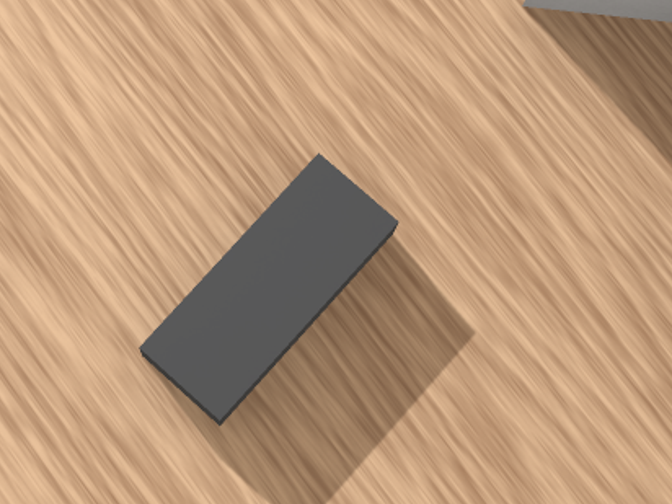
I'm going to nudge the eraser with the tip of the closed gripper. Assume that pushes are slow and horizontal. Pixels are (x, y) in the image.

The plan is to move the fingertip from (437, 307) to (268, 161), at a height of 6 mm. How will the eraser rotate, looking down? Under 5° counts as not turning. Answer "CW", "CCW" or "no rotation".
CCW
